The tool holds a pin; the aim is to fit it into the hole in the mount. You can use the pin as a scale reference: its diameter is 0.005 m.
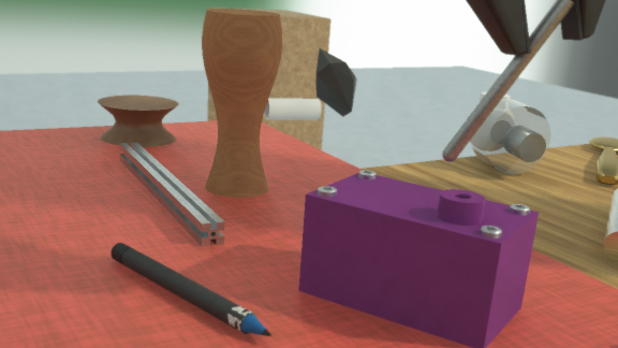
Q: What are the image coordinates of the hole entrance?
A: [462, 195]
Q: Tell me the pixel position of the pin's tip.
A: [445, 160]
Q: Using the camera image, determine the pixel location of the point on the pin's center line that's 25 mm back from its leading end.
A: [494, 95]
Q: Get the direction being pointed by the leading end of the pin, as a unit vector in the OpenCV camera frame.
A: [-0.55, 0.77, 0.32]
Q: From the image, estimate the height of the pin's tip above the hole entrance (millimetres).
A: 12.2
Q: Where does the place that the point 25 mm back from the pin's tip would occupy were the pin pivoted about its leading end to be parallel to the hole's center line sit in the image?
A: [456, 82]
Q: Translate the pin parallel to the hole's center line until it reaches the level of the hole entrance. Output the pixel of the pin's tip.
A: [440, 196]
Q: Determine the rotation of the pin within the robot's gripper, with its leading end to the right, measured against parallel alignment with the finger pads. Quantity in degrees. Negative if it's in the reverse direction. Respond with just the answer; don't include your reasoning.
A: -43.4
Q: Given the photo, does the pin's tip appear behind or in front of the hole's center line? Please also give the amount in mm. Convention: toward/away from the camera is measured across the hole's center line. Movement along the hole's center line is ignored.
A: 3.6 mm in front
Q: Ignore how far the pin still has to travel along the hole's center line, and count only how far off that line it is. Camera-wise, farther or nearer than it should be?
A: Nearer
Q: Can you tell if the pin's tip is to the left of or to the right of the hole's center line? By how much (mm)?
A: 7.0 mm left
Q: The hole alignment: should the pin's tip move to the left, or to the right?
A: right
